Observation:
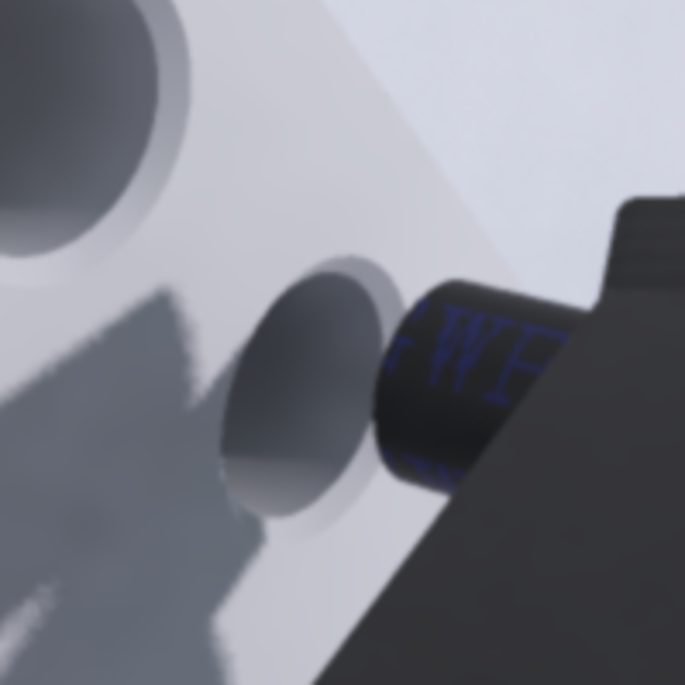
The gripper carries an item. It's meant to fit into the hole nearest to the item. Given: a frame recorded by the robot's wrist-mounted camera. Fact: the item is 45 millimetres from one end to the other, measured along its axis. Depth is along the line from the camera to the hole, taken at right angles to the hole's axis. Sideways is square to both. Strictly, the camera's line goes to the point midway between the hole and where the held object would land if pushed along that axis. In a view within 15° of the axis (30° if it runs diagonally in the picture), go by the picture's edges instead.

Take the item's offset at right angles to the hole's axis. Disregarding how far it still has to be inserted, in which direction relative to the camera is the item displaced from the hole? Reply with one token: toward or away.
toward
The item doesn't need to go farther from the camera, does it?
Yes, it does.
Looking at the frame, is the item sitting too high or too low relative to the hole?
Too high
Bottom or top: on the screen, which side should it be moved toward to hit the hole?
bottom
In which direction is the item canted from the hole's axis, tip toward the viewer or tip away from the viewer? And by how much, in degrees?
away, 1°
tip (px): (433, 379)
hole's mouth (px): (321, 398)
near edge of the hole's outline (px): (246, 378)
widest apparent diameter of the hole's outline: 257 px
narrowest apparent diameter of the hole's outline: 146 px
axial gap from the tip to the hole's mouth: 7.6 mm
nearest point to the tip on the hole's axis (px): (434, 430)
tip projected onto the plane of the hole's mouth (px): (320, 348)
